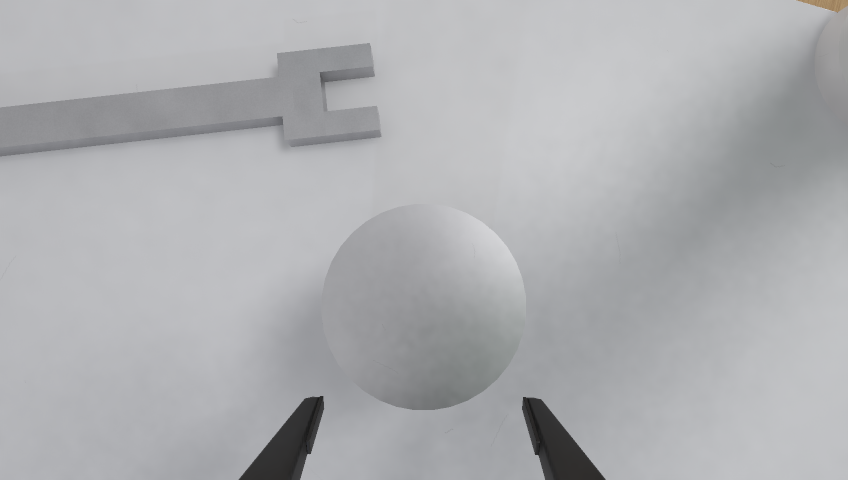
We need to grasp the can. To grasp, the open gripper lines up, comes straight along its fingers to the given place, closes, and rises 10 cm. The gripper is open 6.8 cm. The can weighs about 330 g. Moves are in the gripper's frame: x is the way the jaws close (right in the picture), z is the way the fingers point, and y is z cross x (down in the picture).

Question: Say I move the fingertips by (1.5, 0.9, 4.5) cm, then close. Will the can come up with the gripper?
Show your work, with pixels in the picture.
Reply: Open fingertips: (378, 351) and (534, 351)
Their height above the table: 6.4 cm
Way in: a finger hits the can at (375, 364).
Answer: No.
